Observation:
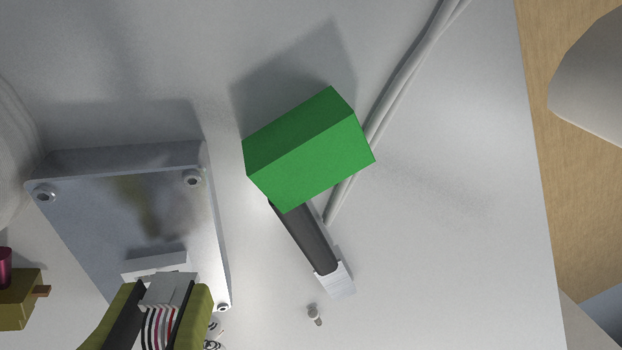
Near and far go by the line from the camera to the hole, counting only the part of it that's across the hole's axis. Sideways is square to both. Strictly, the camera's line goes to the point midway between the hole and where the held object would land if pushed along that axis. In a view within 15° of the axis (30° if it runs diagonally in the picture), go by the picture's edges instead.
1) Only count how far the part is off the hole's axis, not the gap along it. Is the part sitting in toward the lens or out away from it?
in

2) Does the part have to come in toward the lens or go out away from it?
out

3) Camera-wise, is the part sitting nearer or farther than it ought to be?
nearer

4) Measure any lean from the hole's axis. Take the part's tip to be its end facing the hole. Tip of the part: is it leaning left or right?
Right.

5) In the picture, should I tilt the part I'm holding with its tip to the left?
Yes

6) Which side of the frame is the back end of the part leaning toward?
Left

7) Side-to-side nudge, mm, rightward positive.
-8.2 mm

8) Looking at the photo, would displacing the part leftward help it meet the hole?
Yes

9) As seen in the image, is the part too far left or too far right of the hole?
Too far right
